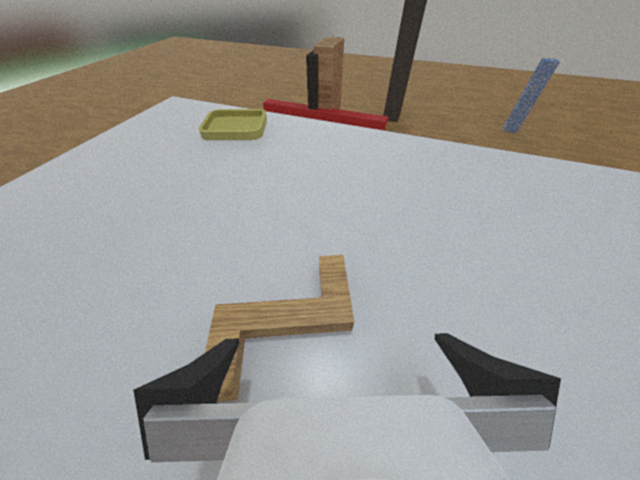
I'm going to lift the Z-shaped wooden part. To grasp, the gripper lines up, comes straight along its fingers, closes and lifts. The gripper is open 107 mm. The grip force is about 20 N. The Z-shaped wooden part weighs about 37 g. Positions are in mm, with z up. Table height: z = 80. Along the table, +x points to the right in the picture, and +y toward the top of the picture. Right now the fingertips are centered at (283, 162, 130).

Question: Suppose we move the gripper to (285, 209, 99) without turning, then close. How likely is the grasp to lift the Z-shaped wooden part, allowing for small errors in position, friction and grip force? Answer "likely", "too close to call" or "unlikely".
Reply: too close to call

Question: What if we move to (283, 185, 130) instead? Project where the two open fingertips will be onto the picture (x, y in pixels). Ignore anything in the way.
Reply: (247, 302) and (423, 298)

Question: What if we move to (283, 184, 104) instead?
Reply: (255, 320) and (411, 316)

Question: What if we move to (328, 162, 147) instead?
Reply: (321, 329) and (535, 324)

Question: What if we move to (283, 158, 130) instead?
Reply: (237, 348) and (436, 343)
